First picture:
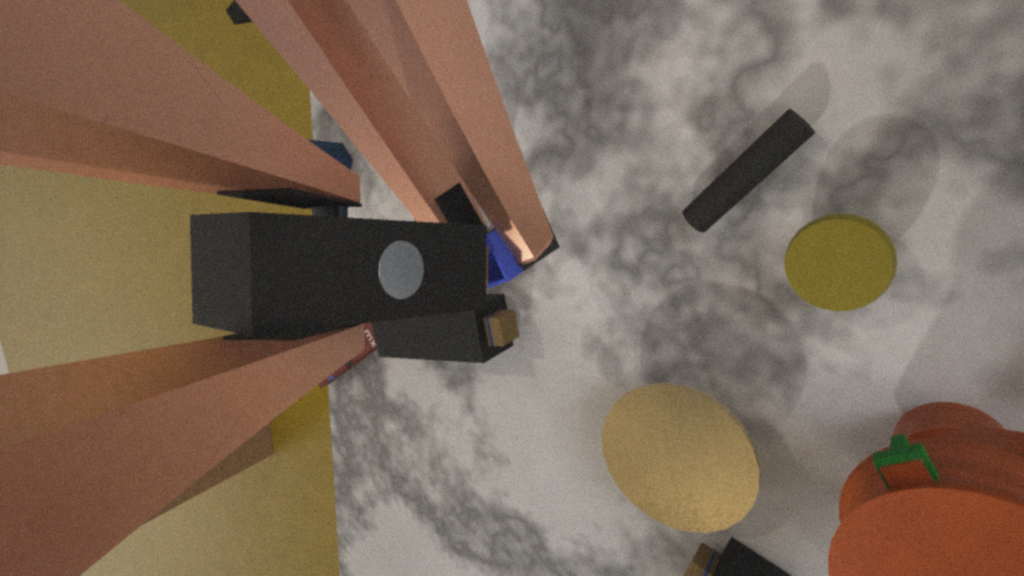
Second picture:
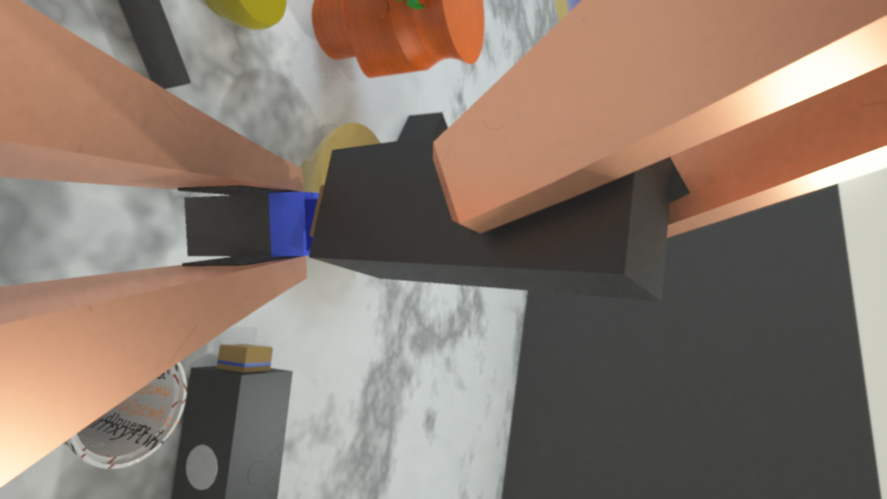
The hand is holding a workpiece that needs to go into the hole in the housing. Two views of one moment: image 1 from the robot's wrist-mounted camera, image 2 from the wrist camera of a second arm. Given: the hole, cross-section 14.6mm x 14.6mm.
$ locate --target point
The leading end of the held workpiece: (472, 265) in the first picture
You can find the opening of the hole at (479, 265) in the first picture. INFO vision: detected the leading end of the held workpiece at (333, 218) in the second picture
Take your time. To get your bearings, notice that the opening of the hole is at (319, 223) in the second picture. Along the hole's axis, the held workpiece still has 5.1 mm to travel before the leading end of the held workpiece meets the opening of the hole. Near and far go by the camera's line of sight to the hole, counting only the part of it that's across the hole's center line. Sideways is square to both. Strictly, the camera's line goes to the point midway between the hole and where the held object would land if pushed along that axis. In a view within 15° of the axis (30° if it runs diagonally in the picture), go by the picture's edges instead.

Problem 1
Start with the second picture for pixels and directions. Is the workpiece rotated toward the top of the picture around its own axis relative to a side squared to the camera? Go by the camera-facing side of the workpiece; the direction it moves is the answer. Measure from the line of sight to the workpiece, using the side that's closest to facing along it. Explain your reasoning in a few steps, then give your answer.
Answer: Across its tip, its midline runs from (328, 241) to (338, 195)
Square to the camera, that would run from (334, 242) to (332, 193)
So it's rolled about 18° toward the top of the picture
Answer: Yes

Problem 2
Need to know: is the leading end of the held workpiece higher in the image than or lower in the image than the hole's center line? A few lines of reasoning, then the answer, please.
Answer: Tip at (333, 218), hole at (319, 223)
Gap along the axis ≈ 5.1 mm
Pushed straight in, it lands at (317, 218)
Its miss has a component of 4.8 px toward the top of the picture
Scale that way ≈ 3.57 px/mm
Offset = 4.8 / 3.57 = 1.3 mm
Answer: Higher

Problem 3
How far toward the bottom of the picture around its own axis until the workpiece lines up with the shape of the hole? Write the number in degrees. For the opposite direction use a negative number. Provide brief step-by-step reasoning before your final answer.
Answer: Across its tip, its midline runs from (328, 241) to (338, 195)
Matched to the hole, that would run from (334, 242) to (332, 193)
So it's rolled about 18° toward the top of the picture
Answer: 18

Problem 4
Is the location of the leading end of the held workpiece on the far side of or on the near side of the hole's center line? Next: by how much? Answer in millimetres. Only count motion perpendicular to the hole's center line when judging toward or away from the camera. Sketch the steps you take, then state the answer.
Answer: The second picture: tip at (333, 218), hole at (319, 223)
The first picture: tip at (472, 265), hole at (479, 265)
Let g be the gap along the axis, d the offset away from the second picture's camera, and s the offset downward in the second picture
s ≈ -1.3 mm
In the second picture it looks 3.7 mm out along the axis: 0.85 g + 0.52 d = 3.7
In the first picture it looks -1.0 mm across the axis (down is positive): 0.99 d - 0.12 s = -1.0
Solving: g = 5.1 mm, d = -1.2 mm
Answer: 1.2 mm to the near side

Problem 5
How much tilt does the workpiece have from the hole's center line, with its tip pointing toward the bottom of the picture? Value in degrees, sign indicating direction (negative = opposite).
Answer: -1

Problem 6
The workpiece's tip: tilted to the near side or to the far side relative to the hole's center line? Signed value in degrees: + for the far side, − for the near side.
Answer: 18

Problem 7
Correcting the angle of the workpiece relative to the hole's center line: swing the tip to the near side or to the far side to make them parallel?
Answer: Near side

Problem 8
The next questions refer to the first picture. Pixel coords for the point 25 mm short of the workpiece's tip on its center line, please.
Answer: (416, 266)

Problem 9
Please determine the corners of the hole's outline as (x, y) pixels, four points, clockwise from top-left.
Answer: (455, 251), (486, 239), (504, 278), (473, 289)

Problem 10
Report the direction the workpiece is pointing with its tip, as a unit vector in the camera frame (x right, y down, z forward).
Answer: [0.62, -0.05, 0.78]

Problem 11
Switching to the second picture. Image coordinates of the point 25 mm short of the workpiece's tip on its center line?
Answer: (402, 217)

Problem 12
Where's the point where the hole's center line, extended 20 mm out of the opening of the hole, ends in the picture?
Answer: (385, 221)

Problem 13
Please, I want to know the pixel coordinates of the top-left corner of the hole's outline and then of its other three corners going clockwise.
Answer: (304, 196), (332, 198), (334, 247), (306, 251)

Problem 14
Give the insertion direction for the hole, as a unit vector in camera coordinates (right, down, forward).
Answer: [-0.95, 0.01, 0.30]

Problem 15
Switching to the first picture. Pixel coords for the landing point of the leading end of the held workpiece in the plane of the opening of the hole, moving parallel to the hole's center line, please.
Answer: (481, 260)
